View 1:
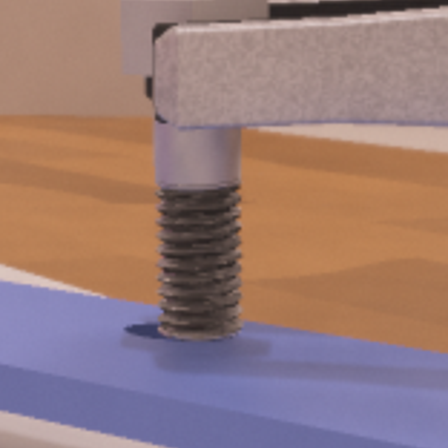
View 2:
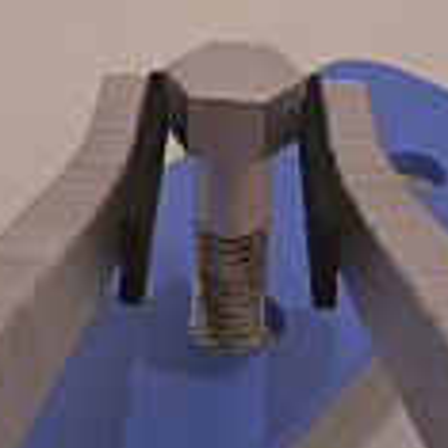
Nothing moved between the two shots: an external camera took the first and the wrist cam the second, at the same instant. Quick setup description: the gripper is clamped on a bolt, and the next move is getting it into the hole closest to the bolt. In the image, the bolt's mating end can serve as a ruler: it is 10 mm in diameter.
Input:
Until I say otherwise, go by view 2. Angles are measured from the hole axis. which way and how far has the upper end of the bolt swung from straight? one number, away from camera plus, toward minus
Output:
+5°
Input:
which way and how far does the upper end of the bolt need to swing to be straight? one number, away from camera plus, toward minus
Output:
-5°
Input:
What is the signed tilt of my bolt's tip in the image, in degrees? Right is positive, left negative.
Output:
5°
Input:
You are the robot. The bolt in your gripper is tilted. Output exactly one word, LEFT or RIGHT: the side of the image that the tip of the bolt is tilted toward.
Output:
RIGHT
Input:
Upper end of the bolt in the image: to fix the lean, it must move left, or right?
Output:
right
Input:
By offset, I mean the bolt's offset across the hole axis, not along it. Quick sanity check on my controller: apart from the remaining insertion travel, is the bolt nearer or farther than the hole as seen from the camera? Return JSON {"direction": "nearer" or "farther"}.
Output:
{"direction": "nearer"}
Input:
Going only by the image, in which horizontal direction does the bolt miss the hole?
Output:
Leftward
